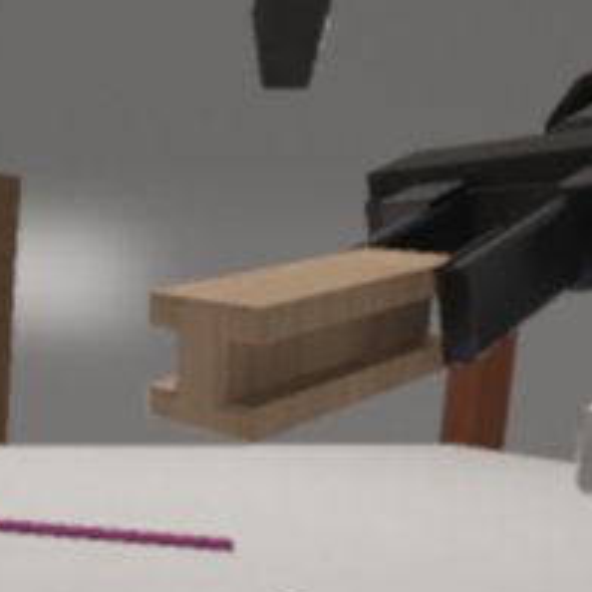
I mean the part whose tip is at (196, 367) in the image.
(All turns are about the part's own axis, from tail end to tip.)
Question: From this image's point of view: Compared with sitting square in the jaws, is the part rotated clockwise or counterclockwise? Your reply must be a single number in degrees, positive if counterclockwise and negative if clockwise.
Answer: -8
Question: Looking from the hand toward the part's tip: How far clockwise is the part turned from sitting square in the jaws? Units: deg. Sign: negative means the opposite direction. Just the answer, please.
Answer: -8
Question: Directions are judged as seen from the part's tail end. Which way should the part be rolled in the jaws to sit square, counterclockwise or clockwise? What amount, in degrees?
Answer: clockwise, 8 degrees
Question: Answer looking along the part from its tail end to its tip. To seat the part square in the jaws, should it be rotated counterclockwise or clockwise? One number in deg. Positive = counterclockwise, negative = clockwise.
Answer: -8
